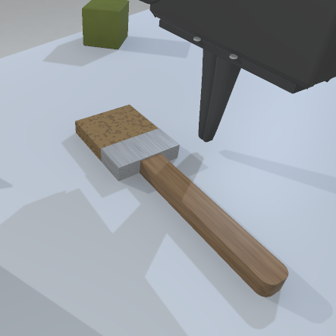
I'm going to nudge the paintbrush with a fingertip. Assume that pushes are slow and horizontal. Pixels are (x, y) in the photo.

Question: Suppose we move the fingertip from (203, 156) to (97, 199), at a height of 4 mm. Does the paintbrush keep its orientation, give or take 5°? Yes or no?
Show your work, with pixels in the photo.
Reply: In the photo, it goes mostly left.
The center of mass is at (150, 163).
The push's line passes below the center of mass.
Pushing left, below the center of mass, turns it clockwise.
Answer: No
